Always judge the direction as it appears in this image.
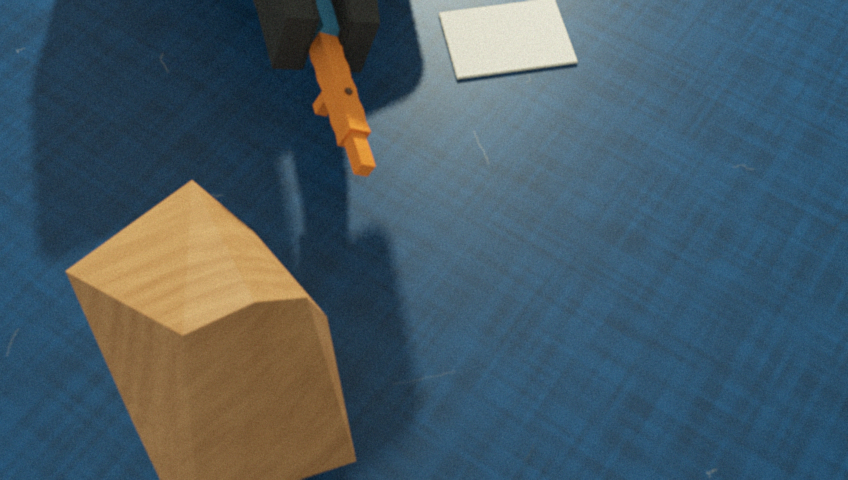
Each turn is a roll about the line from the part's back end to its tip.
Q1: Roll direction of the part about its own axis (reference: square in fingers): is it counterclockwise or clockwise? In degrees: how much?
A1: 16 deg clockwise

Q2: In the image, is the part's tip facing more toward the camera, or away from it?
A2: Toward
